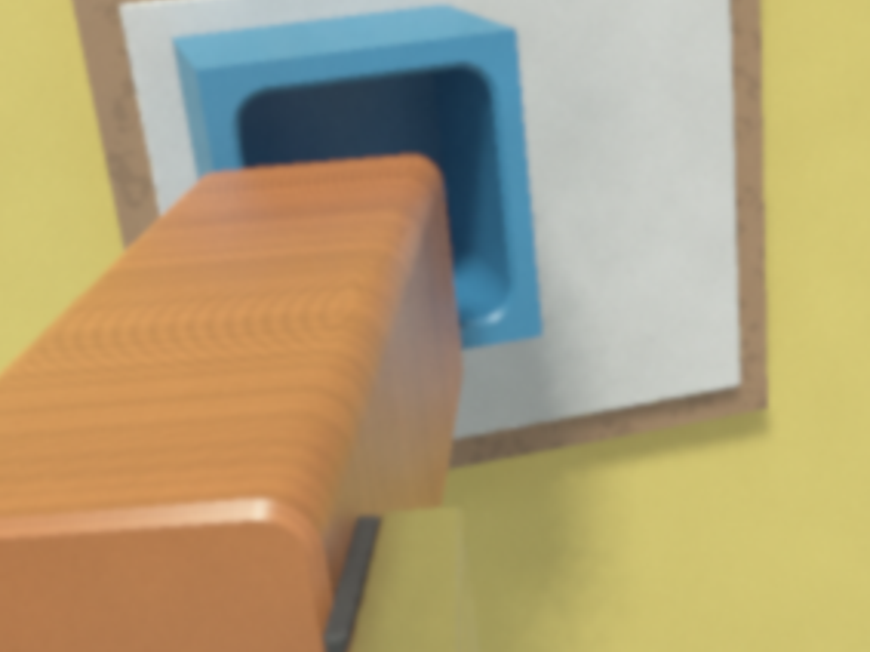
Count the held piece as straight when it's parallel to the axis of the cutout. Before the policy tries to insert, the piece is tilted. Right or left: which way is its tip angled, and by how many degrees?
Right, 17 degrees
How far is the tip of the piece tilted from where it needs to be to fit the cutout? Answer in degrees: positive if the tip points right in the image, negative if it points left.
+17°
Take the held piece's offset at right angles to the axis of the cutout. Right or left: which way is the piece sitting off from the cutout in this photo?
left
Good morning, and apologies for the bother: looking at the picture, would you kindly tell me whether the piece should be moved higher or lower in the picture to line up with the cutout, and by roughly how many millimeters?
Higher, by 10.6 mm
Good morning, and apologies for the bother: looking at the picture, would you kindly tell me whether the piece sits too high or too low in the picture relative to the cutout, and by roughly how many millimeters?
Too low, by 10.6 mm
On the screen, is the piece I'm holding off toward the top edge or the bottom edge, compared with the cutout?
bottom
